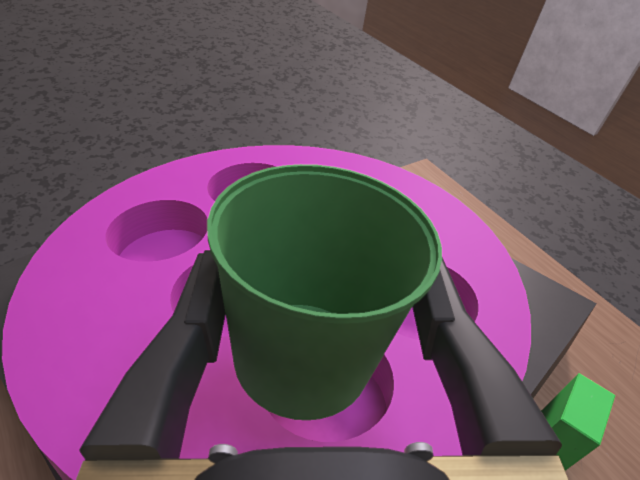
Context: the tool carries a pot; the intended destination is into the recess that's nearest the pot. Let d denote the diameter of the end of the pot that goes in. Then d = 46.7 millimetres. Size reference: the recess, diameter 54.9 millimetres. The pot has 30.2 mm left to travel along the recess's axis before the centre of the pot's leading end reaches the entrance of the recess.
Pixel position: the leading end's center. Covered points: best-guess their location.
[302, 356]

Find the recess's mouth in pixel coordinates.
[326, 376]

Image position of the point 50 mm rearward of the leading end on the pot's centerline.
[323, 247]

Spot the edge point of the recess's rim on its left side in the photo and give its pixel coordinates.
[259, 372]

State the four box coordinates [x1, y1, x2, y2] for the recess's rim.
[258, 323, 394, 441]

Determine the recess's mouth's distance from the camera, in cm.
19.6 cm

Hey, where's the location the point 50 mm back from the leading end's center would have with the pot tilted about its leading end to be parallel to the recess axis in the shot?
[304, 245]

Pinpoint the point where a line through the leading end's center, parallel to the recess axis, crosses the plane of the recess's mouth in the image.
[301, 403]

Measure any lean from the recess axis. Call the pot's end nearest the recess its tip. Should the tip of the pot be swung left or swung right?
It should be swung right.

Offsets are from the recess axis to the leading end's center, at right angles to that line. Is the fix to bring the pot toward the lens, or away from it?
Away from the lens, 13 mm.

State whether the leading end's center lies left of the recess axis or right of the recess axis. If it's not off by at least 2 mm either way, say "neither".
Left

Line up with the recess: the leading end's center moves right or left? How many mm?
Right, 9 mm
